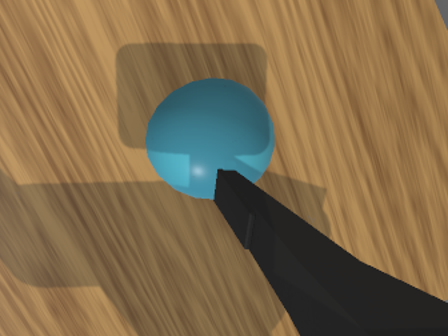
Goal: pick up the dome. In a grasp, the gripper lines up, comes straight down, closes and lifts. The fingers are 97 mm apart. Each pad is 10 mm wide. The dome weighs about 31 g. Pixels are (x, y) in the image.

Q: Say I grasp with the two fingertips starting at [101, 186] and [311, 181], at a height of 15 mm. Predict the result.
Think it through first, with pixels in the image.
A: Way in: clear.
The fingers overlap it by 12 mm from their tips.
They meet a corner or a slope.
That's too steep for friction to hold.
Answer: It slips out of the fingers as they lift.
